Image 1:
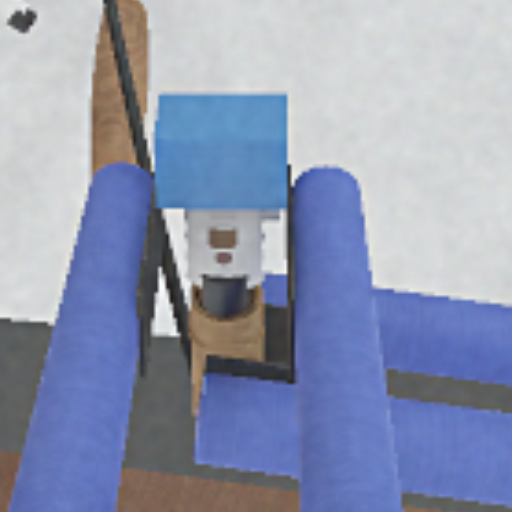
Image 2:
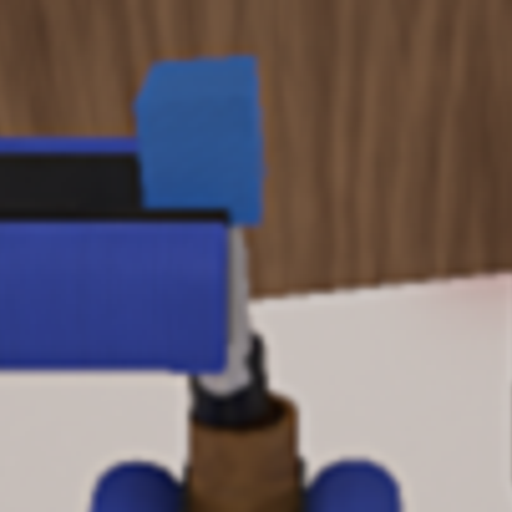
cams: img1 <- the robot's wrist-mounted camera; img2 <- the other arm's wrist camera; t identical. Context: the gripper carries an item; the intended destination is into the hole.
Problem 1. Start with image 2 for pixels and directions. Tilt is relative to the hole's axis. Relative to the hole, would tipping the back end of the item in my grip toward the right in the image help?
Yes
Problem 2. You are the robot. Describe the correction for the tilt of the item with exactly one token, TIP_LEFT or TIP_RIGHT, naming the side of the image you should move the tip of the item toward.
TIP_LEFT
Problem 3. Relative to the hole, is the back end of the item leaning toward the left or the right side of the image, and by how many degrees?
Toward the left side, 3.6 degrees
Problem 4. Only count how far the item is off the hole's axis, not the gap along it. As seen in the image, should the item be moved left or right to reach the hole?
Right
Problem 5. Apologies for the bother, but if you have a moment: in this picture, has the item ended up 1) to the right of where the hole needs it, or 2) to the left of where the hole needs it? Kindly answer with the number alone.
2
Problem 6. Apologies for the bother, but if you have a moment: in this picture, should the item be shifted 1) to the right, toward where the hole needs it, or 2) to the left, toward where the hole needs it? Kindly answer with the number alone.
1
